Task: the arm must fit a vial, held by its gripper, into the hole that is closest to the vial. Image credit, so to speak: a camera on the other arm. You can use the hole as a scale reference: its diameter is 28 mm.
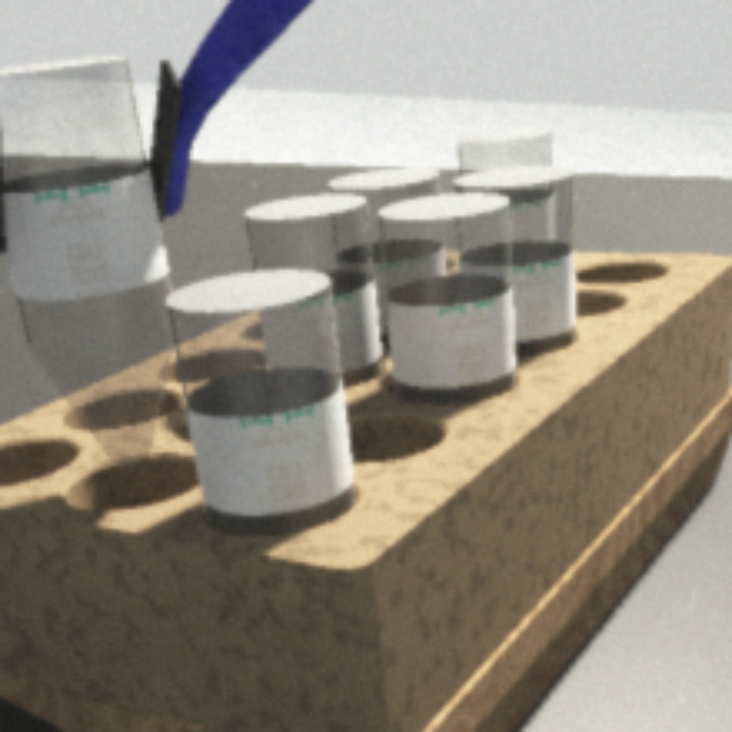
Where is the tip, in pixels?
(131, 461)
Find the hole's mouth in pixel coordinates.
(135, 480)
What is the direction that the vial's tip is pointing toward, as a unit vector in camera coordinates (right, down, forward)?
[0.10, 0.86, 0.51]
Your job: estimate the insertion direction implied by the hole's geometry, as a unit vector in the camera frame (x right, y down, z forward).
[0.10, 0.86, 0.51]
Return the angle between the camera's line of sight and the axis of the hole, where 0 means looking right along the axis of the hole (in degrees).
70°
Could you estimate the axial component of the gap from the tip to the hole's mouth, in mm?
4.1 mm
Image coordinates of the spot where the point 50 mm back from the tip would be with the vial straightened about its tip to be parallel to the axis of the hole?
(72, 189)
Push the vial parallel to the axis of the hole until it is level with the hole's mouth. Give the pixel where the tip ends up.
(135, 480)
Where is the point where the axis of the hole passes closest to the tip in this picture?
(131, 460)
